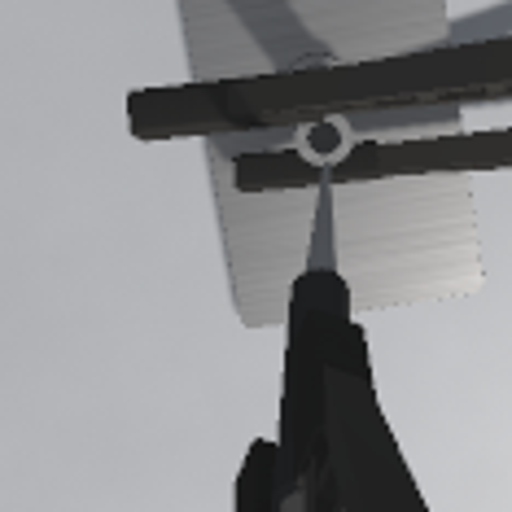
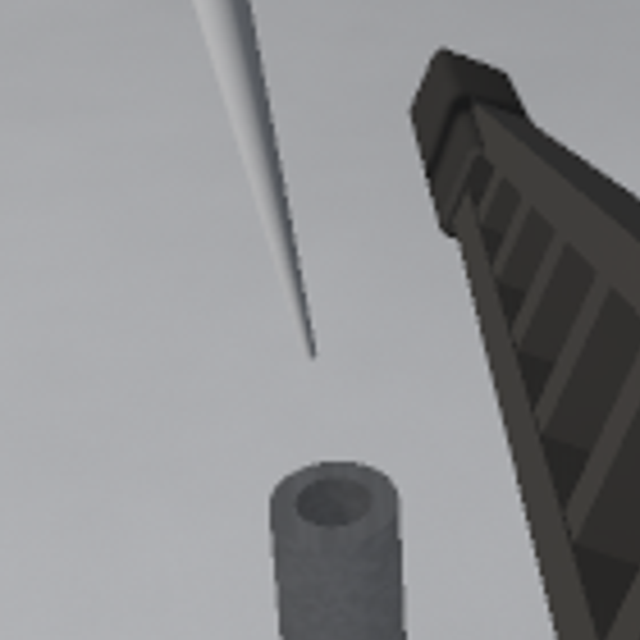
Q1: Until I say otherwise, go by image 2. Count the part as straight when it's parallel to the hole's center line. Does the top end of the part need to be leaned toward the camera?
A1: Yes

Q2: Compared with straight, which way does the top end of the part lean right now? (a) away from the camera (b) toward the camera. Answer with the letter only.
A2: a

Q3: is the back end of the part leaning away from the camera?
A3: yes

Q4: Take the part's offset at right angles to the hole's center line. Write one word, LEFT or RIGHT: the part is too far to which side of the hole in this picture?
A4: LEFT

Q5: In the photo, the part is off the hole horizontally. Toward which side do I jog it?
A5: The right side

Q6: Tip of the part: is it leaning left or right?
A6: Right.
